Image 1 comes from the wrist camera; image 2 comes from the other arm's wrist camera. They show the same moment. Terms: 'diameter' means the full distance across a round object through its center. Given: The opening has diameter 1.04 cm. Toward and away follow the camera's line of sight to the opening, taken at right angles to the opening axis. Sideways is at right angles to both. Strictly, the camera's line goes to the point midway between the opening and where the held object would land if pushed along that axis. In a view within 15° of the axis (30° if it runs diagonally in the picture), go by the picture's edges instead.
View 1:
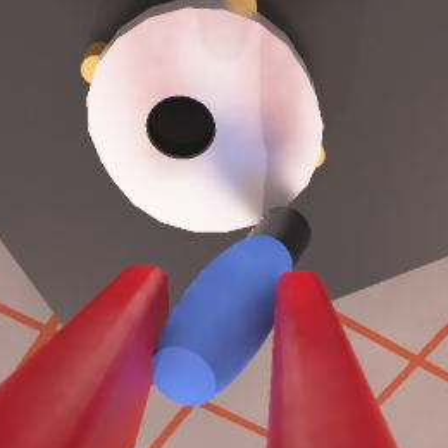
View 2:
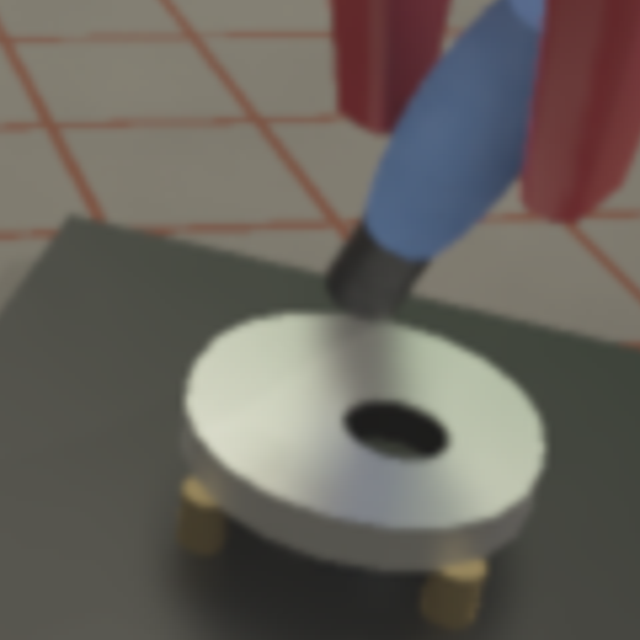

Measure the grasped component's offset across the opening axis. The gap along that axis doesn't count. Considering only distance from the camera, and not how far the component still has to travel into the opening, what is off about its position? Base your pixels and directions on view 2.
It is too far from the camera
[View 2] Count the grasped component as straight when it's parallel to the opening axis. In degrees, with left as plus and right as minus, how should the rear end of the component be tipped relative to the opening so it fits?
+17°
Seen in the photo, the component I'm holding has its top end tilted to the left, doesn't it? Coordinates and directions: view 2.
No
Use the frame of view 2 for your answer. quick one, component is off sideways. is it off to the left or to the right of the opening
to the left
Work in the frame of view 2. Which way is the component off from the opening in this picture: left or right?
left
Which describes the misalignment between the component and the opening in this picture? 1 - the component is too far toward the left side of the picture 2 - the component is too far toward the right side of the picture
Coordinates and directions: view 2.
1
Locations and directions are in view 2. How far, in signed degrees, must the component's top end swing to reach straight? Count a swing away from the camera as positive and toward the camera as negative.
+12°
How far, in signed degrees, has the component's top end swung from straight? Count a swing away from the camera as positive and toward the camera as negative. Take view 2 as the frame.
-12°
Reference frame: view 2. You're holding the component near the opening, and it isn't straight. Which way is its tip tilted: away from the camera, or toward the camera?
away
